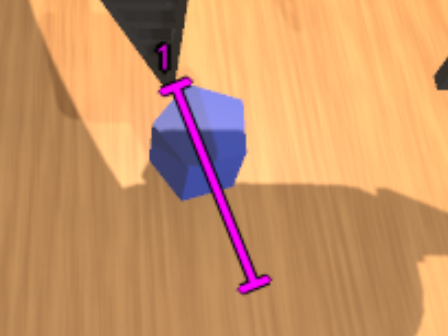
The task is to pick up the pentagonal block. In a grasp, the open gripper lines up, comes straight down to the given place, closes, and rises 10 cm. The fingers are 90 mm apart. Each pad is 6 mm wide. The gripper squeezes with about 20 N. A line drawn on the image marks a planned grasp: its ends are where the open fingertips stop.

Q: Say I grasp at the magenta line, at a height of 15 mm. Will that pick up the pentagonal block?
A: Yes.
